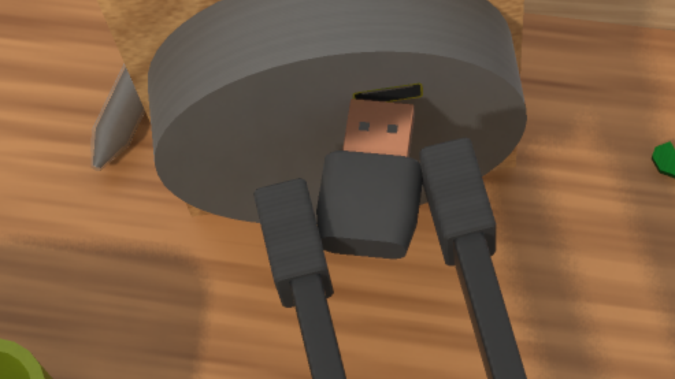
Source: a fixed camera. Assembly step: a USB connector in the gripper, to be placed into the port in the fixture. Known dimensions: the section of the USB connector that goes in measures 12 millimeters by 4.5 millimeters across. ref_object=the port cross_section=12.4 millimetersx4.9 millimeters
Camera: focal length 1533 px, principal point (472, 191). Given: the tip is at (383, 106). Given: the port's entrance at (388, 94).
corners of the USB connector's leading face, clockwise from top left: (350, 97), (414, 103), (415, 114), (352, 109)
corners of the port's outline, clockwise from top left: (354, 93), (420, 83), (421, 95), (356, 105)
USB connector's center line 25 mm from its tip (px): (365, 227)
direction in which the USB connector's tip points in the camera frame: [0.10, -0.90, 0.42]
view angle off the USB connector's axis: 63 deg
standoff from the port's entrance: 1.7 mm
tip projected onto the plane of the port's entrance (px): (381, 98)
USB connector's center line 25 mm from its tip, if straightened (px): (402, 227)

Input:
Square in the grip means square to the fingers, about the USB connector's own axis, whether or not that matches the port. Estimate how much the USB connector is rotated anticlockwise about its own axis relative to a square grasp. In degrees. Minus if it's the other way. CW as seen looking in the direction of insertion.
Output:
0

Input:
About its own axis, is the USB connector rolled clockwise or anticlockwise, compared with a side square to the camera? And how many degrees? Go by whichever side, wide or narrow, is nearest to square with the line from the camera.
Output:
anticlockwise, 7 deg

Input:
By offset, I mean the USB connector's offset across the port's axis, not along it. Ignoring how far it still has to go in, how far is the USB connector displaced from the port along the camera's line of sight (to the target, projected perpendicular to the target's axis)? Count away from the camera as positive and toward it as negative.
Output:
+1.0 mm

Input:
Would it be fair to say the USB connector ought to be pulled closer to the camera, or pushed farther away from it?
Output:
pulled

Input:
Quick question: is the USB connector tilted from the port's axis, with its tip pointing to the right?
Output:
yes

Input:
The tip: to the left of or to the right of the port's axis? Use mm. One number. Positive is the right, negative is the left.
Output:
-1.3

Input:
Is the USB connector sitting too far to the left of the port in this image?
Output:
Yes
